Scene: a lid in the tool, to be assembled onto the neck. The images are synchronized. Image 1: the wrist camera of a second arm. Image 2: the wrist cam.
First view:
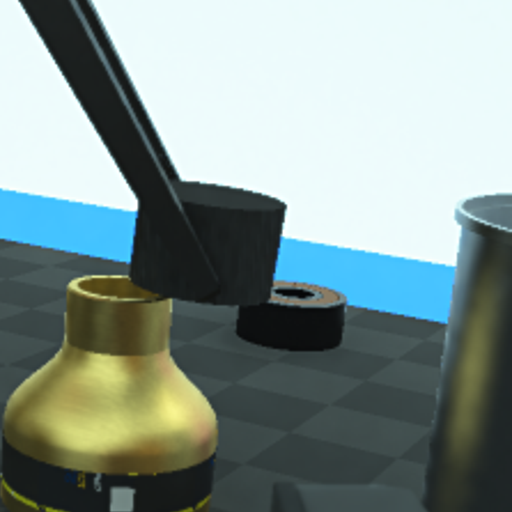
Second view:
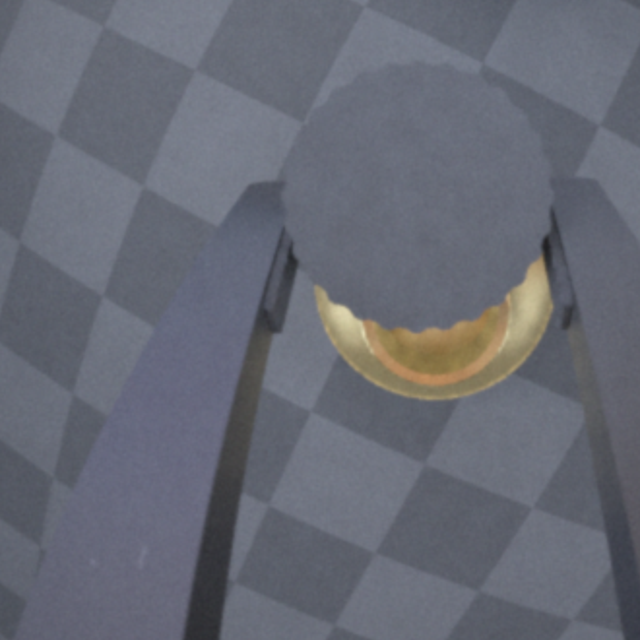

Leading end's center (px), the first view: [199, 286]
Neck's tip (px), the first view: [120, 287]
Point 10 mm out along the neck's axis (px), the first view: [124, 234]
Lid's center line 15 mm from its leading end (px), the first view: [211, 207]
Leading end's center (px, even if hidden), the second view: [422, 200]
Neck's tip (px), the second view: [435, 315]
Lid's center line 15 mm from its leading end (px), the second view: [417, 196]
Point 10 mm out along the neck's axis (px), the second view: [435, 333]
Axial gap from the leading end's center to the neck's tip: 0.9 mm
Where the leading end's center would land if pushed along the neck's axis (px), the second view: [422, 200]
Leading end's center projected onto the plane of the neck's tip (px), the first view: [199, 291]

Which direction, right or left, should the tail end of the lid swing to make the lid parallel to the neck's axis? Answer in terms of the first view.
Left

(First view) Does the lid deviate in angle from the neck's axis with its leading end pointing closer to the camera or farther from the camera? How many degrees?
Closer, 1 deg

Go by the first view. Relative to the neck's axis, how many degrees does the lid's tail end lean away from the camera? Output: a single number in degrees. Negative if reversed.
1

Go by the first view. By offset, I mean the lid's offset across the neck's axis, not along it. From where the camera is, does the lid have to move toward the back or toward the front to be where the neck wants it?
front

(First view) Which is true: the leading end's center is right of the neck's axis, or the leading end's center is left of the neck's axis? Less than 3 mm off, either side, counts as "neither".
Right

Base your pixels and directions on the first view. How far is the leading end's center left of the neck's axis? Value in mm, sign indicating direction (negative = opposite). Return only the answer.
-15.2
